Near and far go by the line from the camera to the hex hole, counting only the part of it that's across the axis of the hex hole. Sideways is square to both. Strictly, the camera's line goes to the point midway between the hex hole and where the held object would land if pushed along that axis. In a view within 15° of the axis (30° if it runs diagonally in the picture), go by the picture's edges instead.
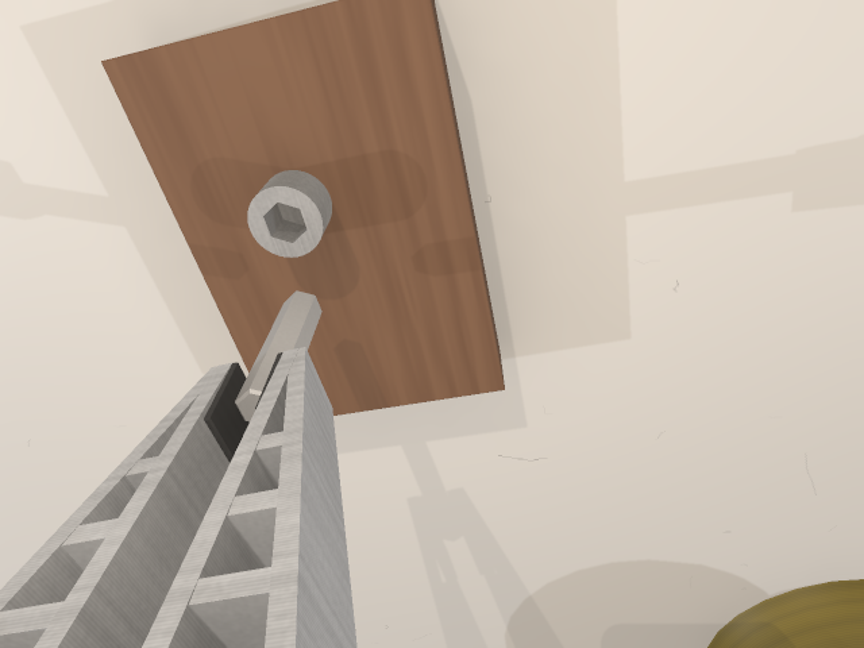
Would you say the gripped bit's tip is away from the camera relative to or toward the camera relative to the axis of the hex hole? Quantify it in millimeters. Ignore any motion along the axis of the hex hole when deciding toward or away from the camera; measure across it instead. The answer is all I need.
away, 15.3 mm
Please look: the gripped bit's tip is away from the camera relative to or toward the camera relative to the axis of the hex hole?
away
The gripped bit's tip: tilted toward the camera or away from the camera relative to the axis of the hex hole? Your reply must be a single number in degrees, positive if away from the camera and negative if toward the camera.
0
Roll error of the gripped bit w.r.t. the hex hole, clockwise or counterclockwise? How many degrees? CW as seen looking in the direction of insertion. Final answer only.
counterclockwise, 2°
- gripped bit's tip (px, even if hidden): (303, 305)
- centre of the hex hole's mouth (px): (285, 223)
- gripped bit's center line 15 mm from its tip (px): (288, 341)
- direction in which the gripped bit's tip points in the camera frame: [0.03, -0.52, 0.85]
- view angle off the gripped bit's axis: 33°
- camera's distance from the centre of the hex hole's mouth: 13.1 cm
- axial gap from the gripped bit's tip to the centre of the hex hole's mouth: 2.8 mm
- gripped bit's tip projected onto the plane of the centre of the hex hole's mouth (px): (306, 299)
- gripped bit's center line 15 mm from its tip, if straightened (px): (288, 341)
